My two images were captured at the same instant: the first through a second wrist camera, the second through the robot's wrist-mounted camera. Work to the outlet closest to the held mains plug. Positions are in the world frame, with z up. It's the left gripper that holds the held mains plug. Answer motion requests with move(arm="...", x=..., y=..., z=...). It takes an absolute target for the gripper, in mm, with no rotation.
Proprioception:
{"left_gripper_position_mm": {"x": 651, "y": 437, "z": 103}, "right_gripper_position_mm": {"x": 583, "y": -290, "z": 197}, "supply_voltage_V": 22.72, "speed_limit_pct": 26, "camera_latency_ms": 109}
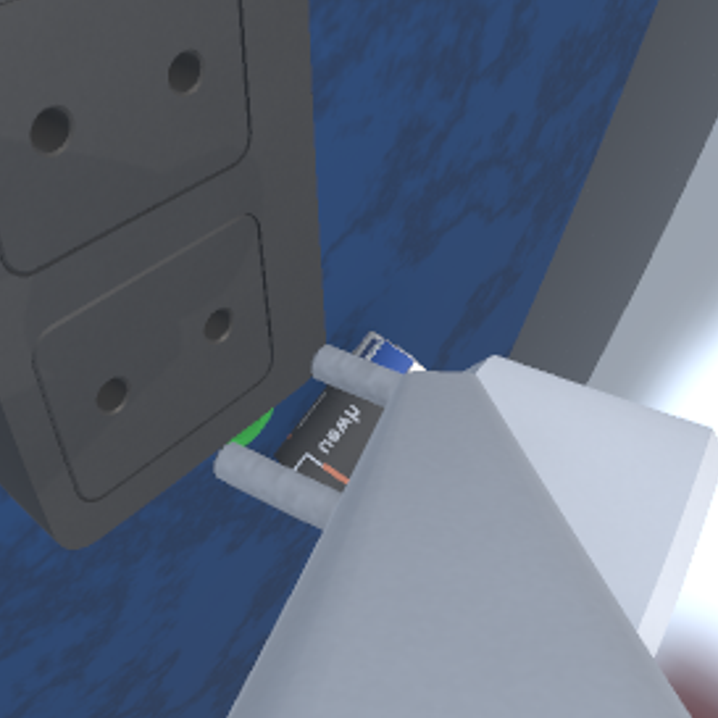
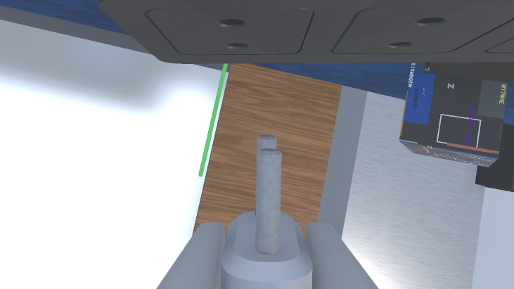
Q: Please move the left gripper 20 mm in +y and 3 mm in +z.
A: move(arm="left", x=651, y=457, z=106)
